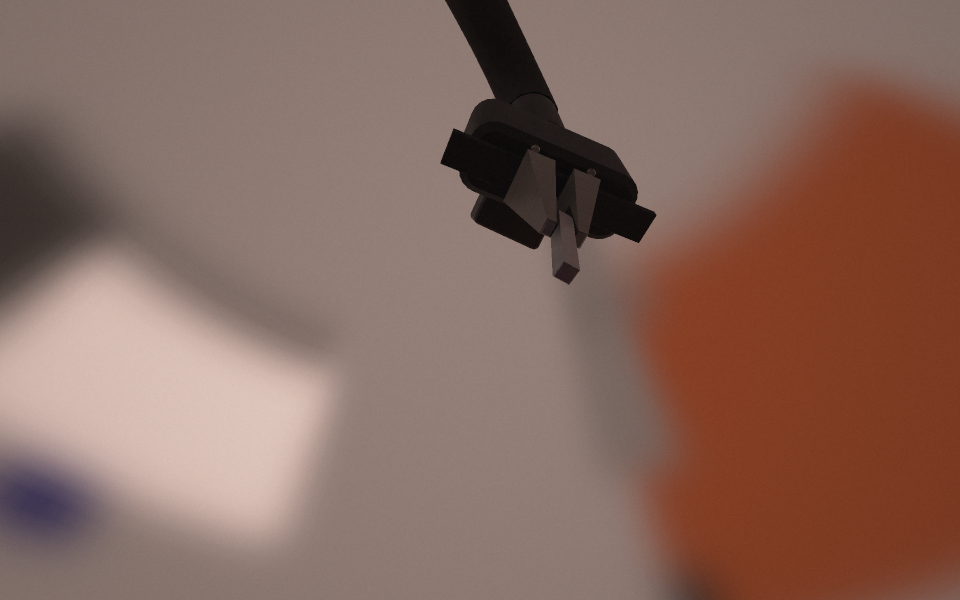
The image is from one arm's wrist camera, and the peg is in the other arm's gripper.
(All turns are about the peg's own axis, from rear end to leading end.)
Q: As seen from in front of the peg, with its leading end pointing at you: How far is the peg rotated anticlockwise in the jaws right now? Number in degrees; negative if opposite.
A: -6
